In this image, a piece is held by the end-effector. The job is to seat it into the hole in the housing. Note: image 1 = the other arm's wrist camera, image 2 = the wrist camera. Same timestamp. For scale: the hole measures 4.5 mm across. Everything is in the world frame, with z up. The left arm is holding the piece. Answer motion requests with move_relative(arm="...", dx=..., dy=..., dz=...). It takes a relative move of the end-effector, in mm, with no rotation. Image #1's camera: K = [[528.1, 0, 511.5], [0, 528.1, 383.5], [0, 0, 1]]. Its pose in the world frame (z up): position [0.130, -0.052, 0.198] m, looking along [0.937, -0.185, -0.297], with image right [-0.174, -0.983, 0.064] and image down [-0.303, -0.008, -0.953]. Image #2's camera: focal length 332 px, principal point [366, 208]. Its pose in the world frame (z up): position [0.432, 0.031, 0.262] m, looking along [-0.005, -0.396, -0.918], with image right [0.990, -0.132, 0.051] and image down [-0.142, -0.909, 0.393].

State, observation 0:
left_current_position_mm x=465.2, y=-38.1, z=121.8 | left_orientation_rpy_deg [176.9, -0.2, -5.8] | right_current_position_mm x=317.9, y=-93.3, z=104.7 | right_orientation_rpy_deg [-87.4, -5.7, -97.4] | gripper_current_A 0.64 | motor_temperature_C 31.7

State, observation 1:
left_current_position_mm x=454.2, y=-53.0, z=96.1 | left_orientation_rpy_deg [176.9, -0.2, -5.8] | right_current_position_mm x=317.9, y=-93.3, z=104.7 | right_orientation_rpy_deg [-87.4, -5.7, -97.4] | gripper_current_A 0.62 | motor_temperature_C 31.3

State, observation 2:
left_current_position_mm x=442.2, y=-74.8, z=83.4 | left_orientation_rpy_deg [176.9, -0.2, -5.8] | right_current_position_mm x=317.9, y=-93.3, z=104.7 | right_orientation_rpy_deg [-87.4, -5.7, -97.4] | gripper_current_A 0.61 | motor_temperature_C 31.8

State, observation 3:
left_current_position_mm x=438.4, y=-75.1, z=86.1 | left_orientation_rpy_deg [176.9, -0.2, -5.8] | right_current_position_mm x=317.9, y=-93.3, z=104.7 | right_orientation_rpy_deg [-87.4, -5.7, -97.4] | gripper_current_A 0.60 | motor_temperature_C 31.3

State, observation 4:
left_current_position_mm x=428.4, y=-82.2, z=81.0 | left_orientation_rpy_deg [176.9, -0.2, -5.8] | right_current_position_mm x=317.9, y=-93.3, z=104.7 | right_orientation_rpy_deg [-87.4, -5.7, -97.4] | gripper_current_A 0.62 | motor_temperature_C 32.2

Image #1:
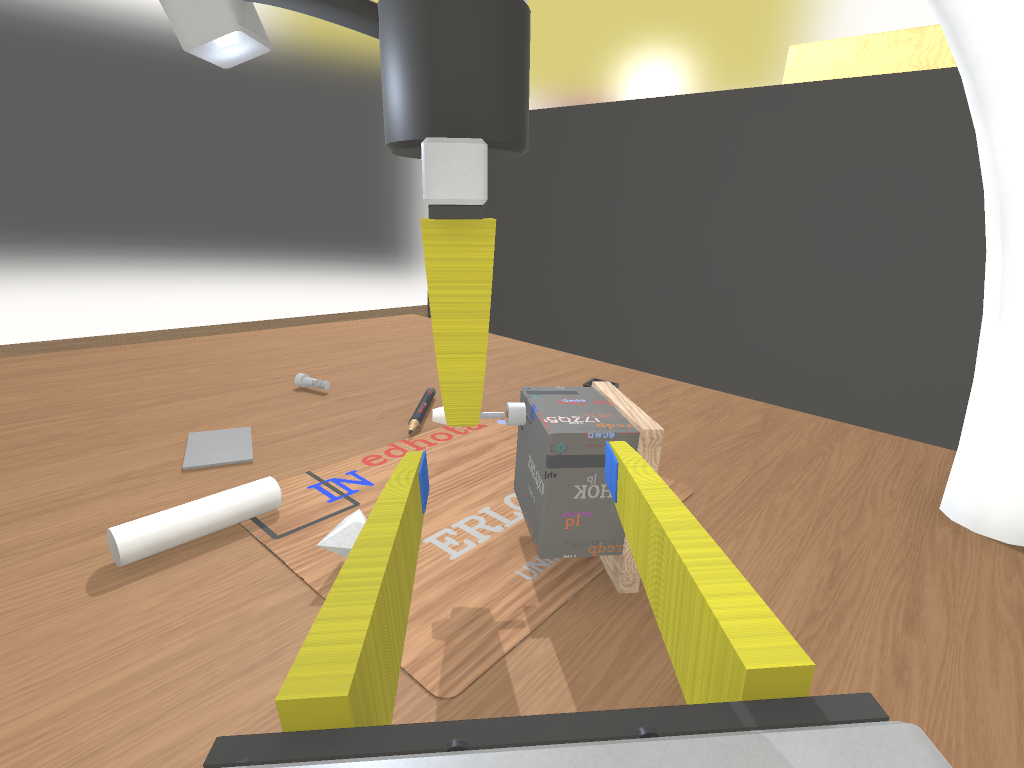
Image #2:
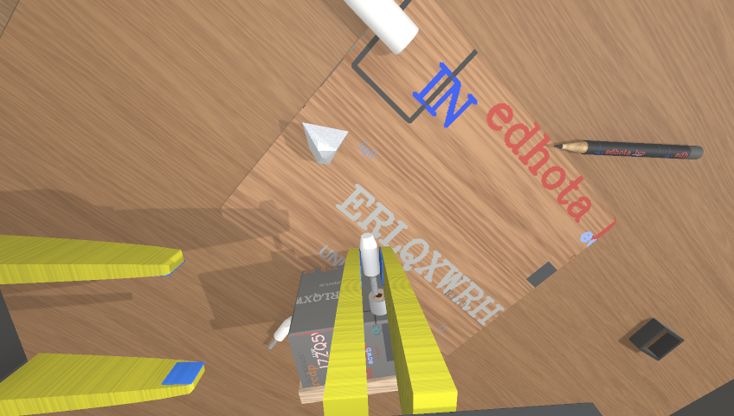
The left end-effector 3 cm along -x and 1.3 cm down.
move_relative(arm="left", dx=-30.0, dy=0.0, dz=-13.0)

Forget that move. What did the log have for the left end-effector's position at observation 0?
x=465.2, y=-38.1, z=121.8
